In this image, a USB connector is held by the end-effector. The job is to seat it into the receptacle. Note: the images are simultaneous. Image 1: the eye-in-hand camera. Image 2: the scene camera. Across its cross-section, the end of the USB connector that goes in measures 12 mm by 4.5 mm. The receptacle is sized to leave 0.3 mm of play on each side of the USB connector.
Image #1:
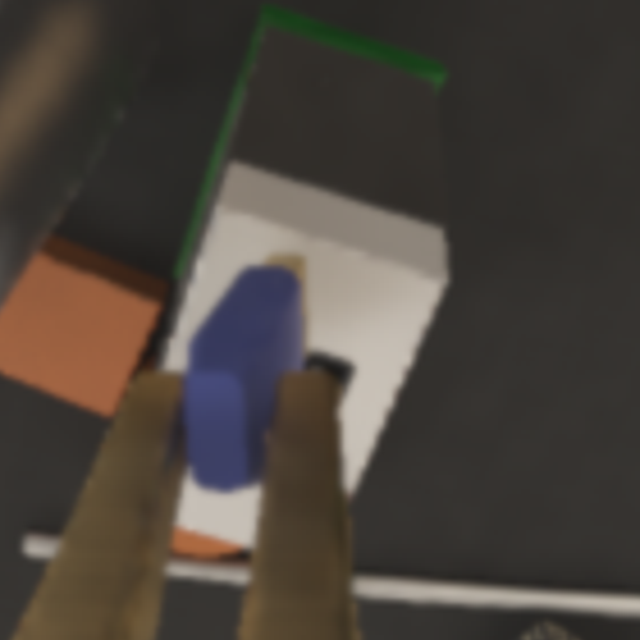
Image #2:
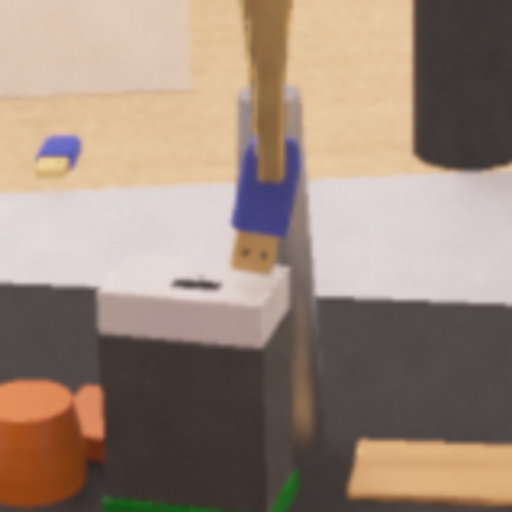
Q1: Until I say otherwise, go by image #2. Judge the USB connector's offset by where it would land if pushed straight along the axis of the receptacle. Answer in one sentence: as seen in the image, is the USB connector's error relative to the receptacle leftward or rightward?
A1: Its error is rightward.

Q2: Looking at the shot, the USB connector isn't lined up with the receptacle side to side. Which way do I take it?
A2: Left
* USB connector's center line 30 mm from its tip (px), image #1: (236, 396)
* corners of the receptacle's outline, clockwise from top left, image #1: (309, 355), (347, 367), (316, 444), (278, 432)
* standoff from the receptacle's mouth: 2.5 mm
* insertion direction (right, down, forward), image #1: [0.00, -0.41, 0.91]
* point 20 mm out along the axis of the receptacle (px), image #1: (303, 501)
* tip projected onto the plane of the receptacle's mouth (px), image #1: (290, 293)
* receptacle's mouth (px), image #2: (196, 284)
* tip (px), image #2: (250, 271)

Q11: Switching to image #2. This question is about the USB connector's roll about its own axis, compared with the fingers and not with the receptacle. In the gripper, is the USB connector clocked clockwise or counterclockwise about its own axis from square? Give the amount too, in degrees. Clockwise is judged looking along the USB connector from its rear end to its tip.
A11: clockwise, 1°

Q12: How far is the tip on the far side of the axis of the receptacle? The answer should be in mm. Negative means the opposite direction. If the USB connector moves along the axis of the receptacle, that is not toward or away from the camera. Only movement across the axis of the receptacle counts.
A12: 2.9

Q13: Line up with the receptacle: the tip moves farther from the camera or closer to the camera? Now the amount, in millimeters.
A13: closer, 2.9 mm
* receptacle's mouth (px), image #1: (312, 400)

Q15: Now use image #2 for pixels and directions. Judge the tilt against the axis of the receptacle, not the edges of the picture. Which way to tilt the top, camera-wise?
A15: Toward the camera.

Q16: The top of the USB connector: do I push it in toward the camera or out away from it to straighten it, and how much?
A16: In toward the camera, 6 degrees

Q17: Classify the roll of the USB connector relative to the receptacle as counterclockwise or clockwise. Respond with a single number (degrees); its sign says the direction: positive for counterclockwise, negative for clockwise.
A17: 21

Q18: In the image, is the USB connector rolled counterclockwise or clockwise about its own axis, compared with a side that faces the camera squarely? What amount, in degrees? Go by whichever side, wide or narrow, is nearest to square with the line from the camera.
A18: Can't tell exactly from this view: probably between 15° clockwise and 21° counterclockwise. A closer look or another angle would help.

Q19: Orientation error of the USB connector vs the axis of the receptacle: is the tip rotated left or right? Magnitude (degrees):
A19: left, 13°

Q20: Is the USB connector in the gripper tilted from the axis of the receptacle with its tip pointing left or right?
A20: left
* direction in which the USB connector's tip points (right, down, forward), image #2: [-0.18, 0.92, 0.35]
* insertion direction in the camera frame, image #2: [0.04, 0.89, 0.45]
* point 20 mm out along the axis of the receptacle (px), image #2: (193, 219)
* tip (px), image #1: (288, 303)
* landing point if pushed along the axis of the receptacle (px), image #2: (250, 278)

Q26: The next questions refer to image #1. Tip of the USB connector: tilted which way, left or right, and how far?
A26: 7° to the right
